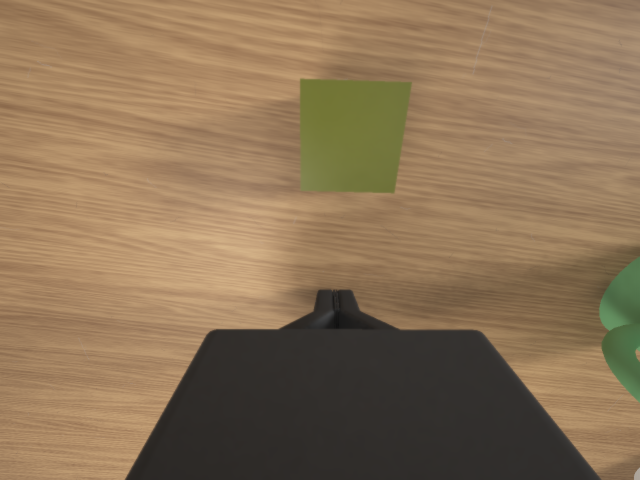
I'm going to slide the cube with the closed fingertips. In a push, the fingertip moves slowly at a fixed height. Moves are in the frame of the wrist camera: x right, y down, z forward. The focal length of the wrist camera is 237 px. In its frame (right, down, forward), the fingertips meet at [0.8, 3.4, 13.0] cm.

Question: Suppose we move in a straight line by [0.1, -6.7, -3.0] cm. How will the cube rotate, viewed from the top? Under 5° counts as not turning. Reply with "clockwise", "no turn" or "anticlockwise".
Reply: no turn
